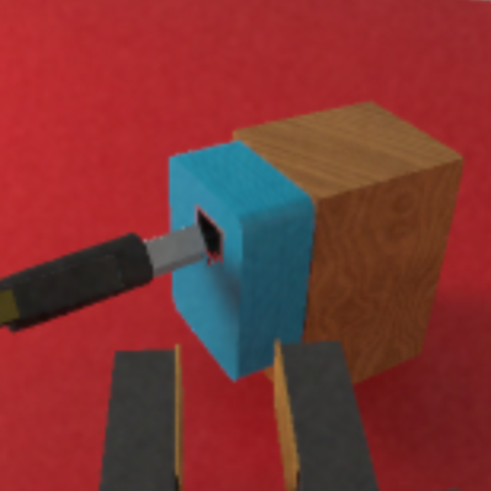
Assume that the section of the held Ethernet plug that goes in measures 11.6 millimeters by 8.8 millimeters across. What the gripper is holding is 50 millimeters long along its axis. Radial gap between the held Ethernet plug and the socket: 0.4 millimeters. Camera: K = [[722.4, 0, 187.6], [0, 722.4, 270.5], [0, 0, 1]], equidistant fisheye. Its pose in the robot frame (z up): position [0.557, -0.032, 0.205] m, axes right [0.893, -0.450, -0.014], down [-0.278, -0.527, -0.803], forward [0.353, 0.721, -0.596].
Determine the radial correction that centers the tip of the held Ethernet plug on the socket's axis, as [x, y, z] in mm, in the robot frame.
[0.0, -2.4, 2.1]
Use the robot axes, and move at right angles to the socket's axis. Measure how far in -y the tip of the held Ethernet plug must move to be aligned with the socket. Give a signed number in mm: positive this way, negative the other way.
2.4
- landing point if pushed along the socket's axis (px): [205, 235]
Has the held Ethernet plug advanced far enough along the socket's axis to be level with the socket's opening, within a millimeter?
no
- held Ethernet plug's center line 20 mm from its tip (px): [121, 264]
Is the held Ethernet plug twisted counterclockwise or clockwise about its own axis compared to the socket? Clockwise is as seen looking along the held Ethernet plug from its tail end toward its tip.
counterclockwise
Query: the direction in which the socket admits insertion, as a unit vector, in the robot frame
[1.00, 0.00, 0.00]
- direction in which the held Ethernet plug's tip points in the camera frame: [0.86, -0.32, 0.40]
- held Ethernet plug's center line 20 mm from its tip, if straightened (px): [118, 261]
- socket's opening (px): [209, 233]
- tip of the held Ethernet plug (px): [193, 239]
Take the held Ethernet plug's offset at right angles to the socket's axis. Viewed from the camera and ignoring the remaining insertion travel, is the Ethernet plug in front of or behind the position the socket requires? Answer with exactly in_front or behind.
behind
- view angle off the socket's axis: 67°
